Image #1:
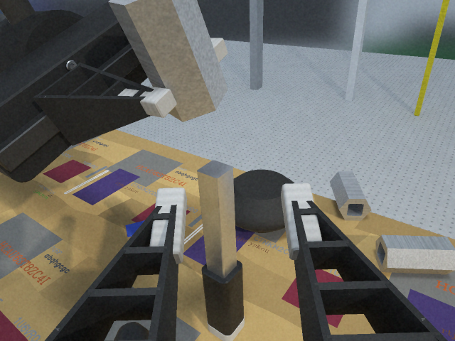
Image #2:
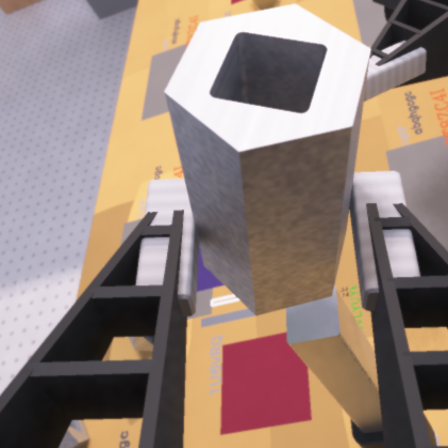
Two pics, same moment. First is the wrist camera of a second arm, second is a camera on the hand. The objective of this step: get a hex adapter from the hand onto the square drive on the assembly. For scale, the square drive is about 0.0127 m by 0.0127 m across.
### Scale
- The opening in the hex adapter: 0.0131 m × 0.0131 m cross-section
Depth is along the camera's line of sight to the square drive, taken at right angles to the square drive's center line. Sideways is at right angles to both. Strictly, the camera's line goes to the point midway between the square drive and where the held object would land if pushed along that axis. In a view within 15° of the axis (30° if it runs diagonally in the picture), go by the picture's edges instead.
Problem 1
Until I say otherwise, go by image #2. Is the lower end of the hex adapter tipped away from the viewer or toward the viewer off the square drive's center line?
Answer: Away
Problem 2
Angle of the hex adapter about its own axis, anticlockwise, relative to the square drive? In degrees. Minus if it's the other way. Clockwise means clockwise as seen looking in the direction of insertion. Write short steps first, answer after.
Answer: Across its lower end, its midline runs from (215, 234) to (339, 262)
Matched to the square drive, that would run from (212, 250) to (340, 246)
So it's rolled about 17° clockwise
=> -17
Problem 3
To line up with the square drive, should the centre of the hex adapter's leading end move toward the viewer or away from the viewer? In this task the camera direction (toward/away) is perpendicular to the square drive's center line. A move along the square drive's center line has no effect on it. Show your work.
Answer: Image #2: lower end at (276, 248), square drive at (311, 313)
Image #1: lower end at (196, 100), square drive at (215, 168)
Let g be the gap along the axis, d the offset away from image #2's camera, and s the offset to the right in image #2
s ≈ 1.8 mm
In image #2 it looks 13.4 mm out along the axis: 0.53 g + 0.85 d - 0.01 s = 13.4
In image #1 it looks 28.9 mm out along the axis: 0.86 g - 0.11 d - 0.5 s = 28.9
Solving: g = 34.0 mm, d = -5.4 mm
=> Away
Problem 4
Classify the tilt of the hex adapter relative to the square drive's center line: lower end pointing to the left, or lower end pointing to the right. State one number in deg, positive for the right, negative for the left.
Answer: -16
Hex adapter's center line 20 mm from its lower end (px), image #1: (178, 58)
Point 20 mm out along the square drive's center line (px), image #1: (212, 129)
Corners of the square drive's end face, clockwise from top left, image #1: (196, 170), (213, 159), (233, 166), (217, 178)
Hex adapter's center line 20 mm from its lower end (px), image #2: (274, 186)
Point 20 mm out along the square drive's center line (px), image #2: (281, 271)
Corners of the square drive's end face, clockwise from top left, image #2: (285, 294), (335, 284), (340, 334), (287, 344)
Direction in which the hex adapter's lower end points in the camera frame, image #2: [0.04, 0.63, 0.77]
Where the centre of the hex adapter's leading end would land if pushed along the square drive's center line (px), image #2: (329, 326)
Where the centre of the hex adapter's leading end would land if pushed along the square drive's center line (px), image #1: (203, 170)
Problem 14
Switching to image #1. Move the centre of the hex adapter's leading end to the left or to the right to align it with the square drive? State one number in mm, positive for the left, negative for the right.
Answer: -5.6
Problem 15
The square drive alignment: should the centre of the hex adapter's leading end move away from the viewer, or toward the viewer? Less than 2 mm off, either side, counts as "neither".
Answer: neither
